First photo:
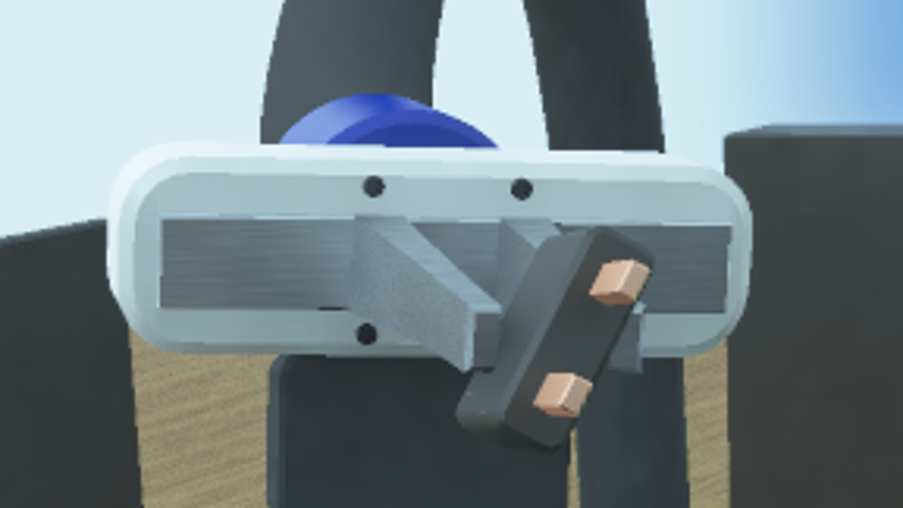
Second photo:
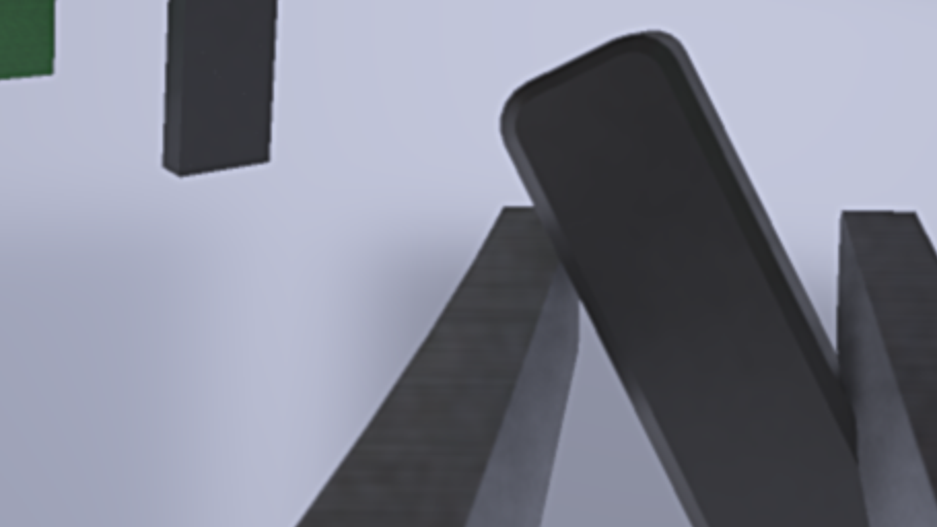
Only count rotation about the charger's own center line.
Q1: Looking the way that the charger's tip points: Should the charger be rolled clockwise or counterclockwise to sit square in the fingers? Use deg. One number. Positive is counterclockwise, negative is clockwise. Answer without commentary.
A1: -27
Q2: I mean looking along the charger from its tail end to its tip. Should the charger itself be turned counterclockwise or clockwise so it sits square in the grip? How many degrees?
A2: Clockwise, 27°
